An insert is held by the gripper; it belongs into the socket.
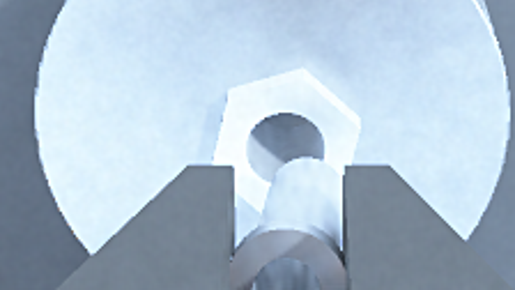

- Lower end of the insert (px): [307, 197]
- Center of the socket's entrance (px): [285, 149]
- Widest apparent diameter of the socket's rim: 79 px
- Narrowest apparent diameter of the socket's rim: 73 px
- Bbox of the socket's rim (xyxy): [245, 112, 324, 186]
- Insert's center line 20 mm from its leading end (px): [288, 285]
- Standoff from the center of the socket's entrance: 7.5 mm
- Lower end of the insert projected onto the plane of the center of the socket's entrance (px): [307, 158]

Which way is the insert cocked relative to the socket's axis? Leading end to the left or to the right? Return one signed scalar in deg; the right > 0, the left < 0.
5

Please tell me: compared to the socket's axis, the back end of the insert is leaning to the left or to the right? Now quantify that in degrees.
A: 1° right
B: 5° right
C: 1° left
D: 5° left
D

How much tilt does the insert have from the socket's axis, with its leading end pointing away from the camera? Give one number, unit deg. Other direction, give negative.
11

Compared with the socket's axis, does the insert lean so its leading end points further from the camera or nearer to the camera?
Further

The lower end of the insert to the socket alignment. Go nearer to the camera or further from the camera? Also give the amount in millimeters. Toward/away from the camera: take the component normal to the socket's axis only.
Nearer, 1.0 mm
